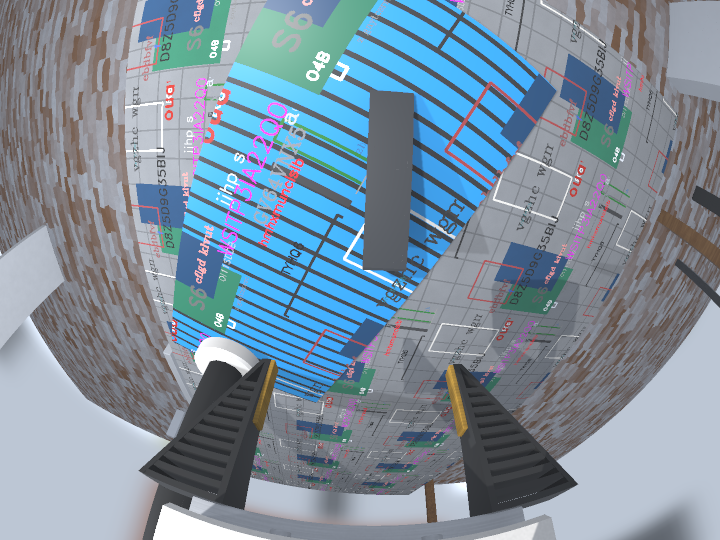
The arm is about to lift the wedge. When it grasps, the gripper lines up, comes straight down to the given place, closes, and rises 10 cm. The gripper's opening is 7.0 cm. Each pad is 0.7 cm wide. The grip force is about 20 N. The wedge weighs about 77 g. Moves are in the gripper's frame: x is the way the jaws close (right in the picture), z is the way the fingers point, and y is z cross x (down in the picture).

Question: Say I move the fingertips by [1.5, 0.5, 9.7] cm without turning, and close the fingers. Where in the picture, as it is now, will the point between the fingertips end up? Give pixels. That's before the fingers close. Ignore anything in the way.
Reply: [386, 259]

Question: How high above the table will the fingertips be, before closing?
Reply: 4.0 cm

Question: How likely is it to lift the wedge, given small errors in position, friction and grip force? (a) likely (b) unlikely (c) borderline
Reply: a

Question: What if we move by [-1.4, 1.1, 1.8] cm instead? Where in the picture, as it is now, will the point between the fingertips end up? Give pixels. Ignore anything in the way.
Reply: [333, 354]

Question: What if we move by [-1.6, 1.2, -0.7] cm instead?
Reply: [321, 398]
